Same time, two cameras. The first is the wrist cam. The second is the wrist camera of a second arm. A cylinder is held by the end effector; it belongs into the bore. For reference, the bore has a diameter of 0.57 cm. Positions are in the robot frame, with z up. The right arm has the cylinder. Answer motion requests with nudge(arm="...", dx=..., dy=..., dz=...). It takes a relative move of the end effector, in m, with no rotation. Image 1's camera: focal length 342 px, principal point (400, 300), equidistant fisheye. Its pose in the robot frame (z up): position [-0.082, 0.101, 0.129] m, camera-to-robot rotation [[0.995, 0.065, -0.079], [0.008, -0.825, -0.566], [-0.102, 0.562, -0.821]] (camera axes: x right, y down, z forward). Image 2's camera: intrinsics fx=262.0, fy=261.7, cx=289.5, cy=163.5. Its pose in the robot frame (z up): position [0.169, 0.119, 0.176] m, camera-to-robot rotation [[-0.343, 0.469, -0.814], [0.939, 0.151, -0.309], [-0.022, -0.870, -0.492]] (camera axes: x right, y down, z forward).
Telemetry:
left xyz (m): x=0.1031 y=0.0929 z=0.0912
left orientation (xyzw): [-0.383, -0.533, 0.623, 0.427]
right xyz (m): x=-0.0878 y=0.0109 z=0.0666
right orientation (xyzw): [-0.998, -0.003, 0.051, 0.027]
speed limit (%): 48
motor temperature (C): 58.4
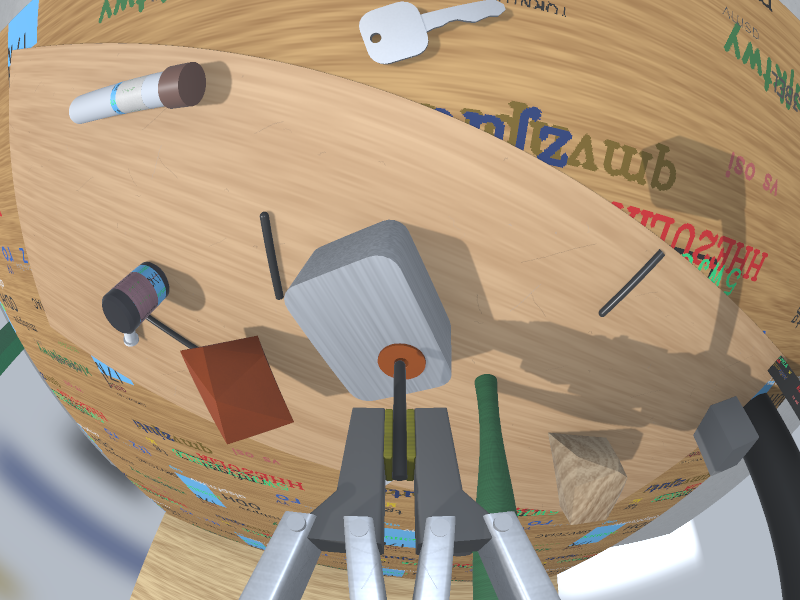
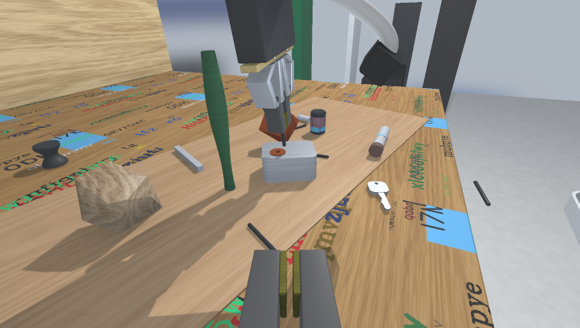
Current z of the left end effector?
0.0912 m
